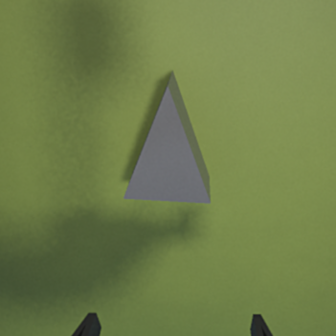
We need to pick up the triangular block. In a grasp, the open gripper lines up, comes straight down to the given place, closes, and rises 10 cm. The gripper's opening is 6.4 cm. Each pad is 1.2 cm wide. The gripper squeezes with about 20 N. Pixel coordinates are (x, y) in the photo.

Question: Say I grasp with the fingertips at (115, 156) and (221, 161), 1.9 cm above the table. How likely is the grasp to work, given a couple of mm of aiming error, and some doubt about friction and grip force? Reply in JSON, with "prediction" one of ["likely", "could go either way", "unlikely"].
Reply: {"prediction": "likely"}
